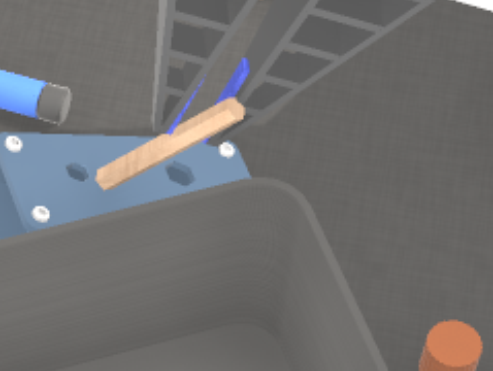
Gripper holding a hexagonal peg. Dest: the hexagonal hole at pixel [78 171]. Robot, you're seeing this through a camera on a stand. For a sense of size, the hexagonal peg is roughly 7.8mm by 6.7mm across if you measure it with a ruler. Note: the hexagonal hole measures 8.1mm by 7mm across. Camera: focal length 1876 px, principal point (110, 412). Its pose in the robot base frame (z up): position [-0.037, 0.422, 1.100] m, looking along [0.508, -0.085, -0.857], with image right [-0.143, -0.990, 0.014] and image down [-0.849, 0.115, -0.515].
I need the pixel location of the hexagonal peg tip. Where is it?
(104, 179)
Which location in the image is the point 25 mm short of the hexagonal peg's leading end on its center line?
(159, 150)
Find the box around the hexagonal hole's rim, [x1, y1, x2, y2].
[66, 162, 89, 180]
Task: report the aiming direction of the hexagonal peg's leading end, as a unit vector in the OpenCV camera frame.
[-0.67, 0.28, 0.68]
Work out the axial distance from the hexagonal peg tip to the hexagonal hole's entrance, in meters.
0.0056
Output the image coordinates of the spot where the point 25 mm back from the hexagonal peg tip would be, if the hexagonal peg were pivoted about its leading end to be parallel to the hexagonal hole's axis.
(135, 125)
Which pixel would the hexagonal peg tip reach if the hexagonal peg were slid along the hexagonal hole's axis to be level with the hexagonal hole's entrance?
(97, 191)
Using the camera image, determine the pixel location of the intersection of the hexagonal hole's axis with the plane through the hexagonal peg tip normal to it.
(84, 159)
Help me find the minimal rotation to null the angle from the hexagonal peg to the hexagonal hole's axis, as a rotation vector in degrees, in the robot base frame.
[-18, 14, 7]
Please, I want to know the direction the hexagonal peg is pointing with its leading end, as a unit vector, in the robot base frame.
[0.21, 0.64, -0.74]
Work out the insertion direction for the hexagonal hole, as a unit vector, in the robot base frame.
[-0.07, 0.38, -0.92]
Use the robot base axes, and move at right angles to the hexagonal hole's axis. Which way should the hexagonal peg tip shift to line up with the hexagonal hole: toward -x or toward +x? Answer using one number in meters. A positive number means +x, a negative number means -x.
0.0075
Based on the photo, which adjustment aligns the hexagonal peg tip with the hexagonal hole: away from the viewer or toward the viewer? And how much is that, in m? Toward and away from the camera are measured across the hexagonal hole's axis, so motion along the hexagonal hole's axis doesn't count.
0.0037 m away
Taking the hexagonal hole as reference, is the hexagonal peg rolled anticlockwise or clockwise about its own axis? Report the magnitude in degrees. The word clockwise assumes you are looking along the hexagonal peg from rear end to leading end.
Can't tell exactly from this view: somewhere between 37° clockwise and 6° clockwise. I'd look again from closer, or from another side.
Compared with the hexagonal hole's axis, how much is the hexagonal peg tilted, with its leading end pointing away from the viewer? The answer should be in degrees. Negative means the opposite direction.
5
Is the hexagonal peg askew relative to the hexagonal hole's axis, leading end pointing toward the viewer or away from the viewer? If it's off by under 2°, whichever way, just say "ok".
away
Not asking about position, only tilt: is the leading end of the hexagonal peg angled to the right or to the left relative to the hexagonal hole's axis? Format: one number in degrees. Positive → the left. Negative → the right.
24
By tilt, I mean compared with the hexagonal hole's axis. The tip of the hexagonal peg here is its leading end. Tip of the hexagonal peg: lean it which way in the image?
Right
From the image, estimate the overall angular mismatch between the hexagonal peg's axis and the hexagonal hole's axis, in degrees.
24
